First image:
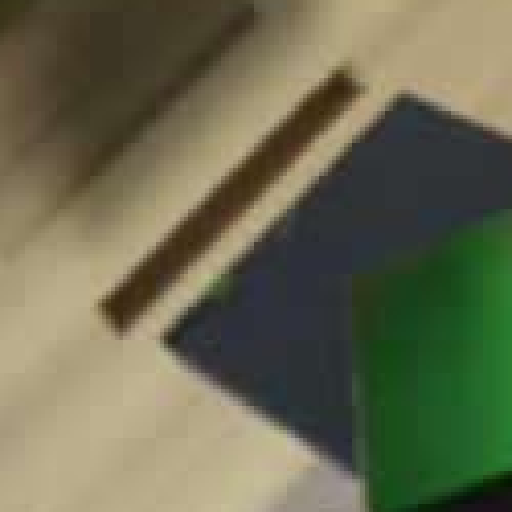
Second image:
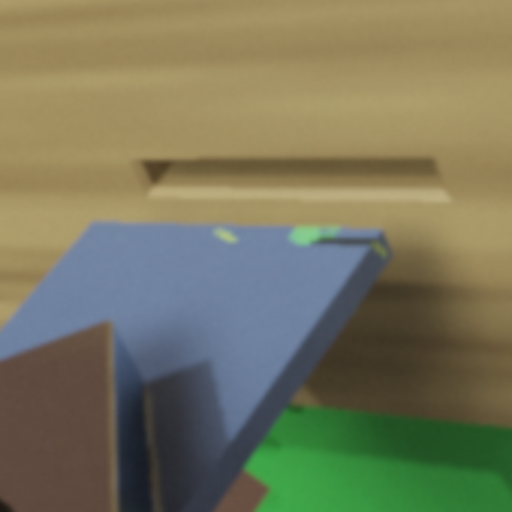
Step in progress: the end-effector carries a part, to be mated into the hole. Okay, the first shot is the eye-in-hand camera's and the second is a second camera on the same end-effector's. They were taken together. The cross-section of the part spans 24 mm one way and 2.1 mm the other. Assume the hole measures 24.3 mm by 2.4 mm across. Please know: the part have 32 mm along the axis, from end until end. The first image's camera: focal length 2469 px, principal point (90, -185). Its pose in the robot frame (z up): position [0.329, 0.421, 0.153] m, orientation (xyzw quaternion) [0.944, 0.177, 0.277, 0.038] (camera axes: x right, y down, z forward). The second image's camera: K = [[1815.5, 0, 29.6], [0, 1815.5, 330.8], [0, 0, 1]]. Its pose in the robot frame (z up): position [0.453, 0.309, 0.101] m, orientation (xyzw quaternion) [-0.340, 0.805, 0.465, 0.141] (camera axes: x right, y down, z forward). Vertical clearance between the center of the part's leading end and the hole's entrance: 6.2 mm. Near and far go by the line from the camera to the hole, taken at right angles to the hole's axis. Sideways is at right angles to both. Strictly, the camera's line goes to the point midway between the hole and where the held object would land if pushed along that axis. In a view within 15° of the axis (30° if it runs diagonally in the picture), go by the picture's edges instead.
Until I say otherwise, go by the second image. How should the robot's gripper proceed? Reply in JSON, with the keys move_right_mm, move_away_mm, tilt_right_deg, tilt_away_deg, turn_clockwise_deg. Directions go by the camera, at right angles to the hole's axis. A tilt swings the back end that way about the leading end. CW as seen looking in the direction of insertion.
{"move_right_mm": 0.1, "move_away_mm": -0.1, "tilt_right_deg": 0, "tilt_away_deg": 0, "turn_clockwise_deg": 0}
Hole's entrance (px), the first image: (235, 194)
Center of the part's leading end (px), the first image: (287, 221)
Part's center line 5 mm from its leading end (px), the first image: (332, 244)
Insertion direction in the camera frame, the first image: [-0.51, -0.17, 0.84]
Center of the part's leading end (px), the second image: (234, 235)
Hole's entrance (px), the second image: (279, 179)
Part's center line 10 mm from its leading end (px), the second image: (159, 332)
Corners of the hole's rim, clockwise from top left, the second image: (137, 165), (429, 164), (440, 194), (149, 191)
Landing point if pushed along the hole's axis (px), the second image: (278, 179)
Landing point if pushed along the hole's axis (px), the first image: (236, 193)

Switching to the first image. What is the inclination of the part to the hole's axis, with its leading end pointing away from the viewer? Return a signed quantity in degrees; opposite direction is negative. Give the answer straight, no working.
0
